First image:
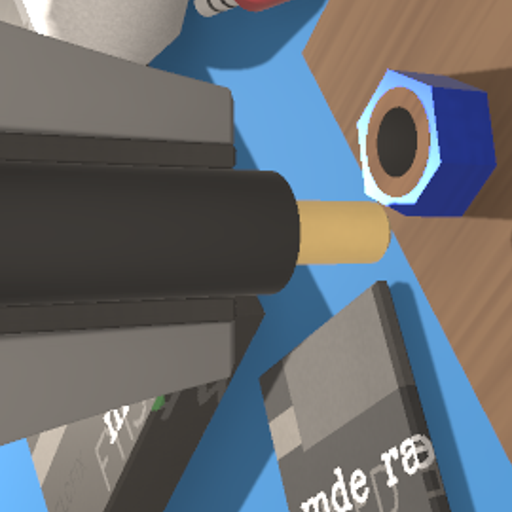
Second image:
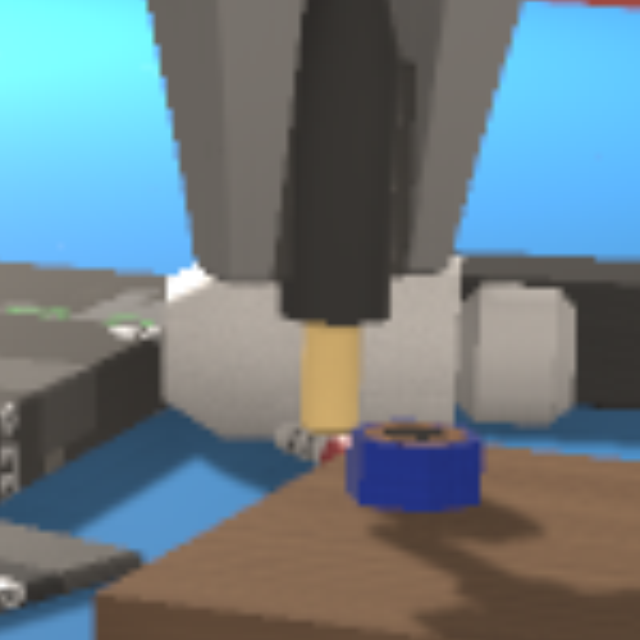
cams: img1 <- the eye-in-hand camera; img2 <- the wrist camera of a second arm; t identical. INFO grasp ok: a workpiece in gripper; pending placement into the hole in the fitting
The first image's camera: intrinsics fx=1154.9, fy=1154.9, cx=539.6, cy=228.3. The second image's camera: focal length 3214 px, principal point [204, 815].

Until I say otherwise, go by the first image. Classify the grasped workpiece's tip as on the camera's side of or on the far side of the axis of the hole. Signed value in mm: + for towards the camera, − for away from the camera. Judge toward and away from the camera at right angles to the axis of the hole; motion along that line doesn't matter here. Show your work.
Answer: The first image: leading end at [379, 232], hole at [397, 142]
The second image: leading end at [328, 432], hole at [415, 433]
Let g be the gap along the axis, d the offset away from the first image's camera, and s the offset downward in the first image
s ≈ 8.0 mm
In the first image it looks 1.2 mm out along the axis: 0.82 g + 0.57 d - 0.03 s = 1.2
In the second image it looks -0.2 mm out along the axis: 0.98 g + 0.18 d - 0.1 s = -0.2
Solving: g = 0.2 mm, d = 2.2 mm
Answer: -2.2
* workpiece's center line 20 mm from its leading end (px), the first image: [164, 232]
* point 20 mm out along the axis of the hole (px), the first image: [180, 129]
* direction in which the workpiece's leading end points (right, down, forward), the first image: [0.74, 0.00, 0.67]
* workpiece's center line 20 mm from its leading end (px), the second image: [337, 217]
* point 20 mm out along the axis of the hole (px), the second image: [426, 219]
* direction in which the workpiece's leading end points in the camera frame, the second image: [-0.03, 0.95, 0.32]
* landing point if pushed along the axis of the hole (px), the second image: [328, 434]
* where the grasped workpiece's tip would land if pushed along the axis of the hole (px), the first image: [380, 232]

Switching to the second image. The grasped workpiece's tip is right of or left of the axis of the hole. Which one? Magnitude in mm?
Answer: 8.1 mm left
